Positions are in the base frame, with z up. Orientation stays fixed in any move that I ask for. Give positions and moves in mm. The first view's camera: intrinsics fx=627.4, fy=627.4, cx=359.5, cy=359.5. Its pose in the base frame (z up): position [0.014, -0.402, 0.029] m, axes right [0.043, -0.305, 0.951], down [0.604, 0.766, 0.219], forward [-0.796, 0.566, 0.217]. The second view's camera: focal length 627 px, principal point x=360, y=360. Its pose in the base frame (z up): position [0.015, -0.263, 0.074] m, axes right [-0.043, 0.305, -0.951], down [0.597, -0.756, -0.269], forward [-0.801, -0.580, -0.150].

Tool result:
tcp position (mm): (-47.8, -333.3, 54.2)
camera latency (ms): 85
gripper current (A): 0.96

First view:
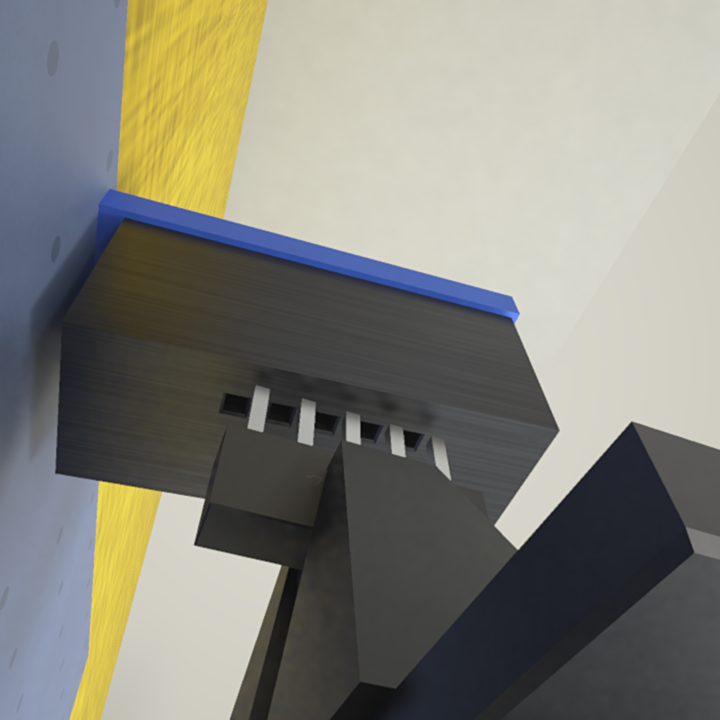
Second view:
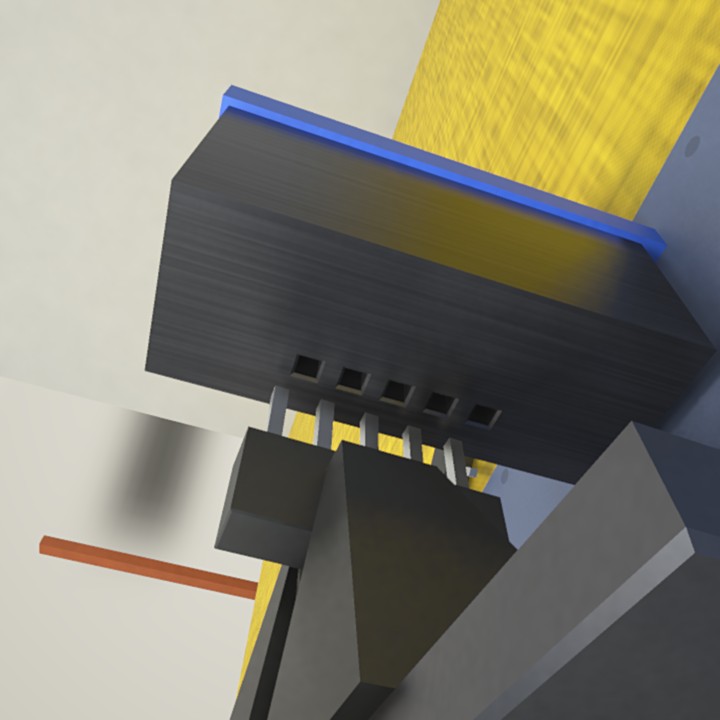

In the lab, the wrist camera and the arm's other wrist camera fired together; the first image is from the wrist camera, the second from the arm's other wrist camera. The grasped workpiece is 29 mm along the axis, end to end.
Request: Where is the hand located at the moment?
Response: (-47.8, -333.3, 54.2)
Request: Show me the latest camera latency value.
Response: 85 ms
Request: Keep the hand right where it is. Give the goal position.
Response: (-47.8, -333.3, 54.2)
